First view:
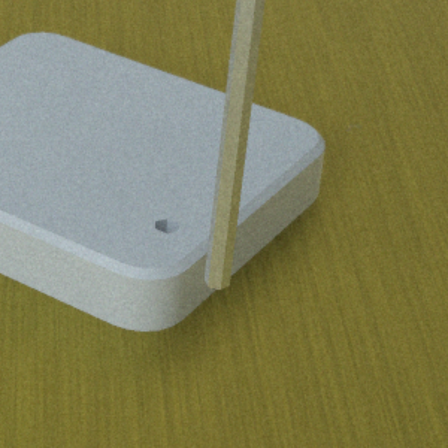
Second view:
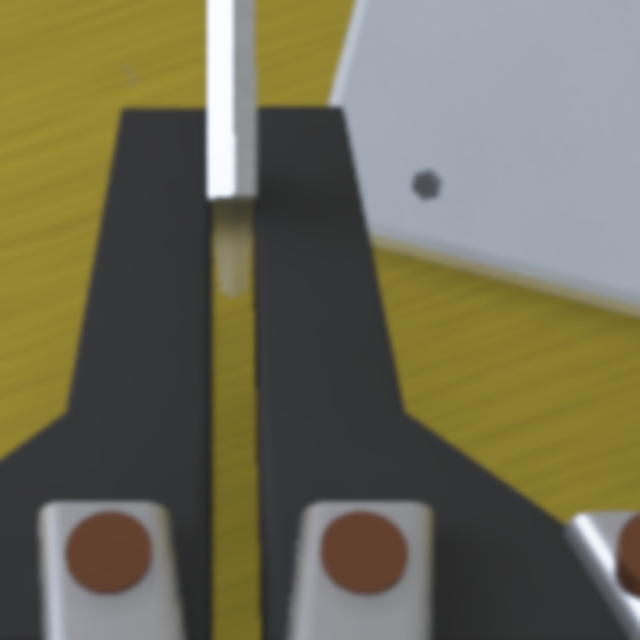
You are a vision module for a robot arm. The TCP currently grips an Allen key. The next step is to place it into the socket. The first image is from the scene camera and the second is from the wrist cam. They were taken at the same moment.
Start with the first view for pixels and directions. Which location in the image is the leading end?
(216, 283)
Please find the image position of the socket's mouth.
(167, 226)
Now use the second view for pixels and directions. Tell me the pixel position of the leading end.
(233, 283)
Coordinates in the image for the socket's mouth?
(427, 185)
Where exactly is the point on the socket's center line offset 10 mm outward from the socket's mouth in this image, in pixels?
(438, 170)
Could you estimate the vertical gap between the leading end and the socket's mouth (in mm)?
8.0
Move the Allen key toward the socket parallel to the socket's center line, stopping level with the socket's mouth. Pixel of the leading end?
(233, 290)
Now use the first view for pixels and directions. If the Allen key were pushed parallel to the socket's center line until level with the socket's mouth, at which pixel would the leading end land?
(210, 333)
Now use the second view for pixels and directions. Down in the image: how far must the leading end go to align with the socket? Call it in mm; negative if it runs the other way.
-12.2
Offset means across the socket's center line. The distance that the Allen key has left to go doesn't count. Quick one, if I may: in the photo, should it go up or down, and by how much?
Up, 12.2 mm
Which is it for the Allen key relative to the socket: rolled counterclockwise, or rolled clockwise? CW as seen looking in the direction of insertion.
counterclockwise
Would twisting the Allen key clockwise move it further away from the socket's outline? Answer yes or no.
No
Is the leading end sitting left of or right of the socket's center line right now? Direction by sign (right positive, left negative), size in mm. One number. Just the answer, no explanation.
-22.7
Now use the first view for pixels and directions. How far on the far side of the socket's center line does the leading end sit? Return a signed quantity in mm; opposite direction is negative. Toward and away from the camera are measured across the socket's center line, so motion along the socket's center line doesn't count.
-24.7
